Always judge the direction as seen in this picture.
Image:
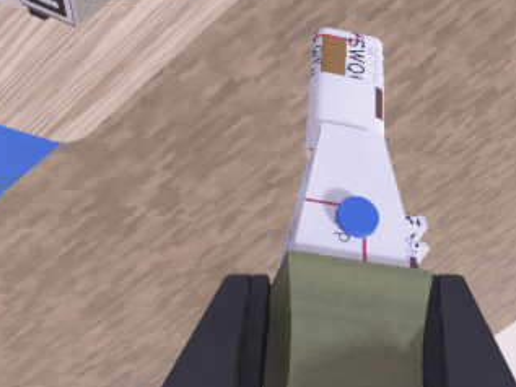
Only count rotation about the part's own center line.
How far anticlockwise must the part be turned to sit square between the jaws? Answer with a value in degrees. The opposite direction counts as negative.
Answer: 17
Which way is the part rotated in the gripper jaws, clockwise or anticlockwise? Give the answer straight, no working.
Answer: clockwise
